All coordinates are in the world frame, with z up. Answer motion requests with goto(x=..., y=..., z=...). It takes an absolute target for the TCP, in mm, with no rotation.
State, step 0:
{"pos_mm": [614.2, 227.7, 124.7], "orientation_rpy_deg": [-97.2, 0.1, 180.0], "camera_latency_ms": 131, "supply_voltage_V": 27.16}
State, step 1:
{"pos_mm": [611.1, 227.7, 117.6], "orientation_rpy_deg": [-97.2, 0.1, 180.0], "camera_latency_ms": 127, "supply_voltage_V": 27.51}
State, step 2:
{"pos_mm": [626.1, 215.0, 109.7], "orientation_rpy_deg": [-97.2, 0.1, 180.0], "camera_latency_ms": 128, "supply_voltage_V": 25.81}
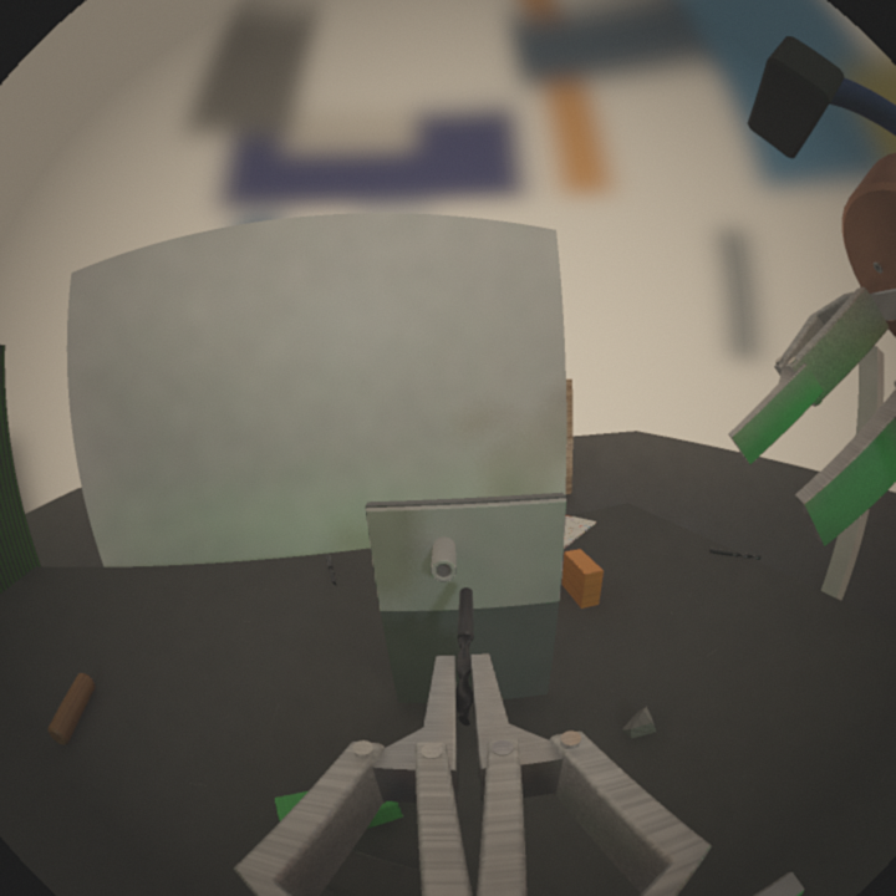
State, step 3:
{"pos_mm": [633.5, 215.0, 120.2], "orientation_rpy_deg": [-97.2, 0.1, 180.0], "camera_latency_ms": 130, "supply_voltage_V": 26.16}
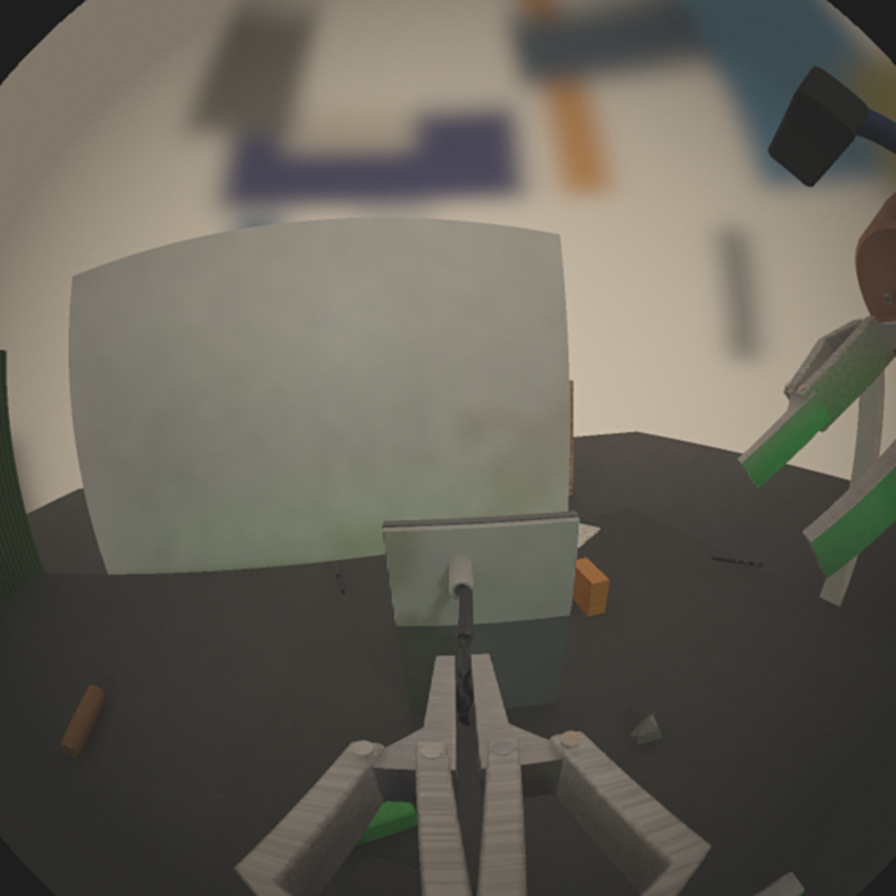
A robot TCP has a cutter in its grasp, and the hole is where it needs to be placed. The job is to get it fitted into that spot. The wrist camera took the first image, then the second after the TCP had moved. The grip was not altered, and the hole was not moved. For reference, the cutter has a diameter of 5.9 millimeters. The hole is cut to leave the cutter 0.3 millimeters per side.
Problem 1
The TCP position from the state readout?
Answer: [633.5, 215.0, 120.2]
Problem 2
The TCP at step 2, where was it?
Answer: [626.1, 215.0, 109.7]
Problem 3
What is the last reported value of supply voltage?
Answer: 26.16 V
